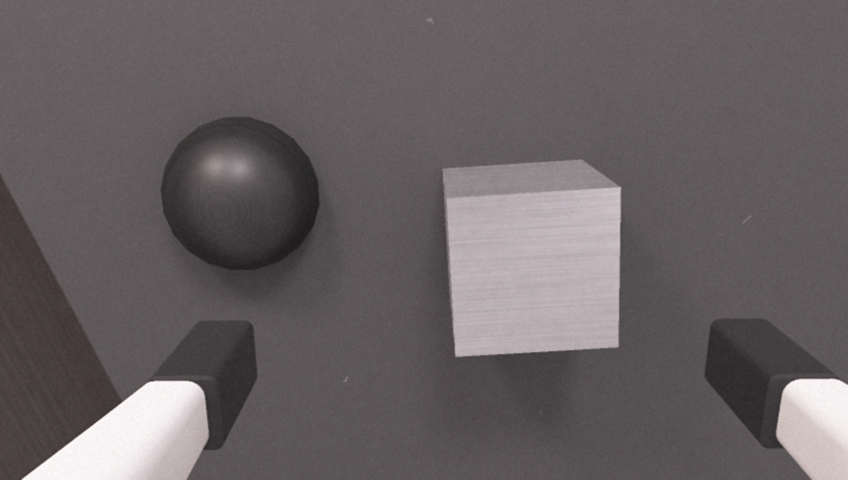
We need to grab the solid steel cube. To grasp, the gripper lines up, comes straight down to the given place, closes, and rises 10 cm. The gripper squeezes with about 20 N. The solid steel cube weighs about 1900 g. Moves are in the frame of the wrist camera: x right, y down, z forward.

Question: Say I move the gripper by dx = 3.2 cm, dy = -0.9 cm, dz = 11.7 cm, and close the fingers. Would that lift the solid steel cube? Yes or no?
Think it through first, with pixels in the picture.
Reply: Open fingertips: [425, 273] and [657, 272]
Their height above the table: 6.6 cm
Way in: clear.
Between the pads: nothing. They close 0.4 cm short of it.
Answer: No

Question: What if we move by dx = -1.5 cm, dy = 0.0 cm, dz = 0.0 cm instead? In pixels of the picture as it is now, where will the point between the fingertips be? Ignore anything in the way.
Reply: [401, 350]

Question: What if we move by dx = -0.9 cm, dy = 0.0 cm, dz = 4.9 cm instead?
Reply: [429, 319]
